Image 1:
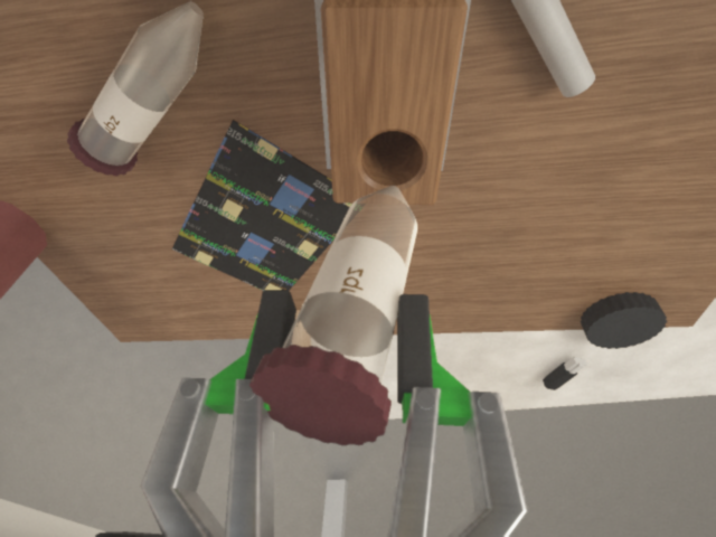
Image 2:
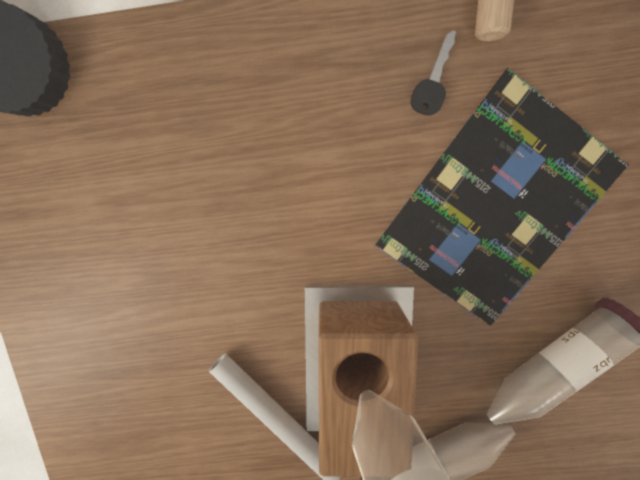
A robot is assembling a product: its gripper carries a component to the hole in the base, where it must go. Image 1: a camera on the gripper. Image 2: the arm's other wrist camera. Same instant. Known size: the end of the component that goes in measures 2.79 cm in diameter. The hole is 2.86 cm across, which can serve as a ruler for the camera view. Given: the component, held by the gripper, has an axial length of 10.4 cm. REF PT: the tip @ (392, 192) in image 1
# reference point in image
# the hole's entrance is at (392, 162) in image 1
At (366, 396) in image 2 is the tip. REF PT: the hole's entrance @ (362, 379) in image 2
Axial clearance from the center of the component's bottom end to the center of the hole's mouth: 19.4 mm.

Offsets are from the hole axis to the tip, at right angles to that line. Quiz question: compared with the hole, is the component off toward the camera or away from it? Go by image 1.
Away from it
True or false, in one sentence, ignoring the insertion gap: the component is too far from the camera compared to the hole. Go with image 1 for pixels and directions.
True, it is too far from the camera.
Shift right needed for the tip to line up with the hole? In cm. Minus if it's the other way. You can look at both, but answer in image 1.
-0.01
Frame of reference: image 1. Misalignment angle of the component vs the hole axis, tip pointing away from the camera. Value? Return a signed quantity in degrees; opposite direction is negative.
5
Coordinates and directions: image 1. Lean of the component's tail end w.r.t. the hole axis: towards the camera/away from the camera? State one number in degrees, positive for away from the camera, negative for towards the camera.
-5
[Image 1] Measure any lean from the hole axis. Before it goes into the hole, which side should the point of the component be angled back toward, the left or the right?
It should be angled back toward the left.
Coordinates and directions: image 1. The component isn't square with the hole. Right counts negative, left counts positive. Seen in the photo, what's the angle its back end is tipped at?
10°
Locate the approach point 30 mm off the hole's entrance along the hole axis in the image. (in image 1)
(392, 201)
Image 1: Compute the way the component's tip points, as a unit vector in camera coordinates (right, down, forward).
[0.25, -0.65, 0.72]
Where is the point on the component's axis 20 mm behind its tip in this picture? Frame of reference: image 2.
(381, 428)
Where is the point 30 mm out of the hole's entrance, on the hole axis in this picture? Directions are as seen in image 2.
(370, 418)
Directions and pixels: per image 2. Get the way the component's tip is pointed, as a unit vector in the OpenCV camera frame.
[-0.17, -0.27, 0.95]
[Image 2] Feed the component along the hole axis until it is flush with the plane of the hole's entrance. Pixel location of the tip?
(362, 373)
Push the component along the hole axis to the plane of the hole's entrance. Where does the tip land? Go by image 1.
(392, 168)
